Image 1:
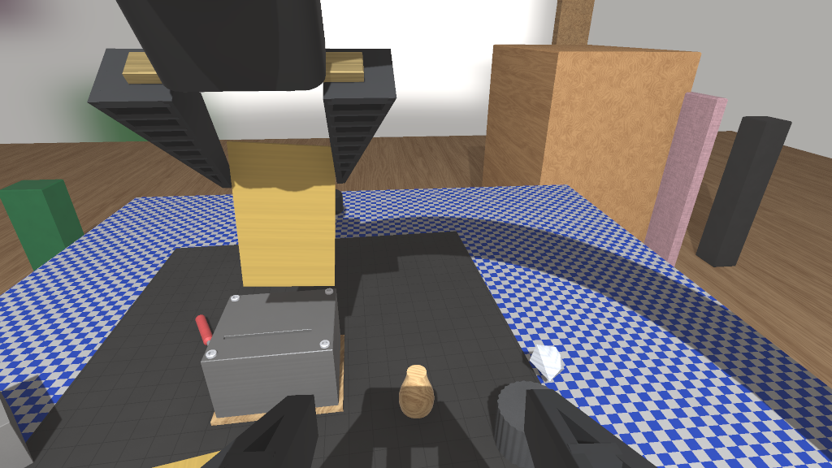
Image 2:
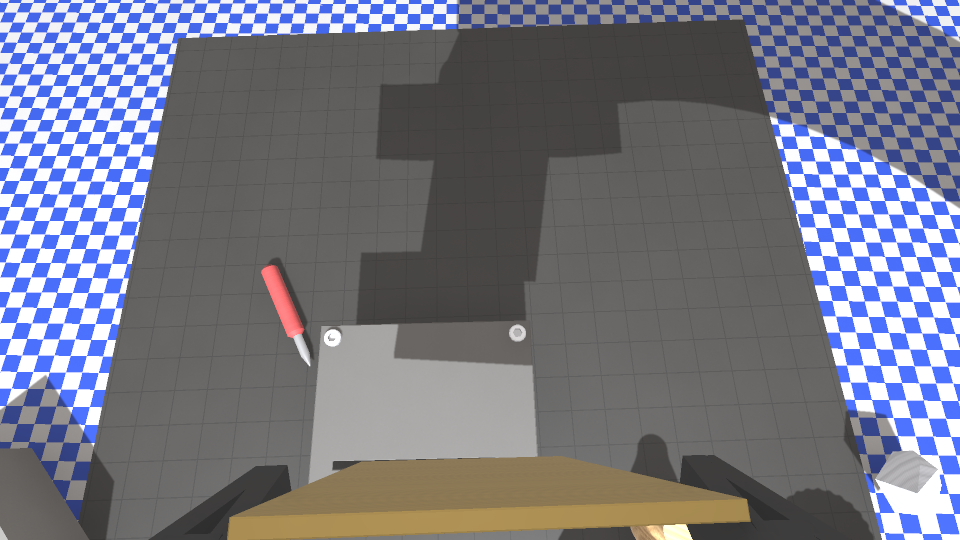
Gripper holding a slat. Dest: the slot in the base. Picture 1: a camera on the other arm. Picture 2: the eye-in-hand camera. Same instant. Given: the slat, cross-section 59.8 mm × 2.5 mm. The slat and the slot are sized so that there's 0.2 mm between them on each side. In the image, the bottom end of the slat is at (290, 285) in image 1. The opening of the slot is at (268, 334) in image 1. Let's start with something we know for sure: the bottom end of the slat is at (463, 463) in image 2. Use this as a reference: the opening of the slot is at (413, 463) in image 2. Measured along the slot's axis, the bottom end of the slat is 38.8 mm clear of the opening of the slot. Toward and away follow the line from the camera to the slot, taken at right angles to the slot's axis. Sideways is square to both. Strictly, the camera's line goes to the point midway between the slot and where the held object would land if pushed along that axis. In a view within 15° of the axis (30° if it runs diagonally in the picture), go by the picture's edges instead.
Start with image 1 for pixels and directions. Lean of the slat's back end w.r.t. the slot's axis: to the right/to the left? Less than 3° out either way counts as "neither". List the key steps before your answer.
Tip at (290, 285)
50 mm back along its center line: (286, 219)
If it were straight, that would be at (280, 218)
The difference has a component of 6.0 px to the right
At about 1.67 px/mm, that's 6.0 / 1.67 = 3.6 mm
Its back end leans asin(3.6 / 50) = 4° that way, so its tip points to the left
So: right

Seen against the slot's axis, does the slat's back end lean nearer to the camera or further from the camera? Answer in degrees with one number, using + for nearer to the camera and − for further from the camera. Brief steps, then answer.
If it were straight, the slat would be seen about 58° from end-on
It's seen about 56° from end-on
Its back end leans 58 - 56 = 2° nearer to the camera, so its tip points further from the camera
So: 2

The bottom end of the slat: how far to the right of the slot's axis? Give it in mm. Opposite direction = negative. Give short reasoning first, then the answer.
Tip at (290, 285), slot at (268, 334)
Gap along the axis ≈ 38.8 mm
Pushed straight in, it lands at (296, 330)
Its miss has a component of 29.0 px to the right
Scale that way ≈ 1.48 px/mm
Offset = 29.0 / 1.48 = 19.6 mm
So: 19.6

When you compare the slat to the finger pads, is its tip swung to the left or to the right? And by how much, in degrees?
5° left
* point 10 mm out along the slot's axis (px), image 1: (265, 322)
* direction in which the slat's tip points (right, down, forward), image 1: [-0.09, 0.89, 0.45]
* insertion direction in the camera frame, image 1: [-0.01, 0.90, 0.44]
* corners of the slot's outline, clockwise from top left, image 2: (332, 461), (494, 457), (495, 465), (332, 469)
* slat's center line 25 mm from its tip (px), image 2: (467, 469)
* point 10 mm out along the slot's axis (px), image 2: (410, 464)
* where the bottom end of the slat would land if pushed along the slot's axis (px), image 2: (467, 459)

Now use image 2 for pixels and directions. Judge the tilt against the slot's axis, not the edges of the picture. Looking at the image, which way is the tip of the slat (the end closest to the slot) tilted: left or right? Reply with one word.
left
